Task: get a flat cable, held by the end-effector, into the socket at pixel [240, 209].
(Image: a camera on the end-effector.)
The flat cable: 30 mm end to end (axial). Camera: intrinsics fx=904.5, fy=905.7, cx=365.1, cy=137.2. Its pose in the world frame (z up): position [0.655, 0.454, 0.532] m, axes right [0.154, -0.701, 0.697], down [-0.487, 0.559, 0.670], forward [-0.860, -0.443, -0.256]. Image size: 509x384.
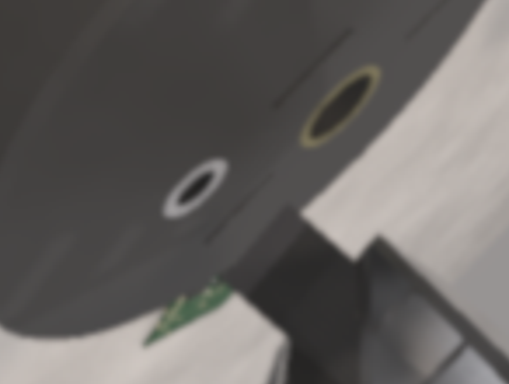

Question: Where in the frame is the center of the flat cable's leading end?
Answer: (254, 241)

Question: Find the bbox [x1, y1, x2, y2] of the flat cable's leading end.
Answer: [221, 202, 288, 280]

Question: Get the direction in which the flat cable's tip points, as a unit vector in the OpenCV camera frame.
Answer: [-0.76, -0.64, 0.08]

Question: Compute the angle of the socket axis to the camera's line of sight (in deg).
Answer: 73 deg

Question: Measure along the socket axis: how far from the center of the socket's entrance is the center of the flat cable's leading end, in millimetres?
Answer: 10.7 mm

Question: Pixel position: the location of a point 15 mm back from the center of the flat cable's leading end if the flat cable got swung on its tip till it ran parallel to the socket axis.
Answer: (330, 320)

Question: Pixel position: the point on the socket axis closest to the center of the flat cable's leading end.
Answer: (285, 256)

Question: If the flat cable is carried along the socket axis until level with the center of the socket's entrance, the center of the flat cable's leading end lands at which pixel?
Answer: (204, 187)

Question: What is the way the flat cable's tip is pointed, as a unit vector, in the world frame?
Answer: [0.13, 0.14, -0.98]

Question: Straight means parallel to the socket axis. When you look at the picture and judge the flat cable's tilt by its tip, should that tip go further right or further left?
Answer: The tip should go further right.

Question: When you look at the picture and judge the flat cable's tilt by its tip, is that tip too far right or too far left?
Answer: The tip is too far left.

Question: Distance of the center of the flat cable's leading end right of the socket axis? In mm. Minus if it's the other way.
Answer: -1.7

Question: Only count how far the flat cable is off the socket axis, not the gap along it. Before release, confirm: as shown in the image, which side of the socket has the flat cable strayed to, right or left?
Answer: Left

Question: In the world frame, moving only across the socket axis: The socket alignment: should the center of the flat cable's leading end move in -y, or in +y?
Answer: -y

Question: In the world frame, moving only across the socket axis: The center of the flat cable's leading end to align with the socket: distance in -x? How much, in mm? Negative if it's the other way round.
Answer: 17.6

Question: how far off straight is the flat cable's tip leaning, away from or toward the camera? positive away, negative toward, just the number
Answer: -9°

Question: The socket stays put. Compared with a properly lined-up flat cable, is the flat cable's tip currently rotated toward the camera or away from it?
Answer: The tip is rotated 9° toward the camera.

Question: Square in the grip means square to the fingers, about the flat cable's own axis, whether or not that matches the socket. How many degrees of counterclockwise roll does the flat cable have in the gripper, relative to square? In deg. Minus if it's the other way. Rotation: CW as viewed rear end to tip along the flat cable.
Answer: -17

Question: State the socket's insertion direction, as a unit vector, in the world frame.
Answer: [0.00, 0.00, -1.00]

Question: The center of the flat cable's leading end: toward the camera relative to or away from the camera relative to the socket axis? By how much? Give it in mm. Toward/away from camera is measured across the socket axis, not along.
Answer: Toward, 19.0 mm

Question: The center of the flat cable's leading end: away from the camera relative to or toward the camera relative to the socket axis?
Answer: Toward

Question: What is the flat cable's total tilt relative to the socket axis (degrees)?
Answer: 11 deg
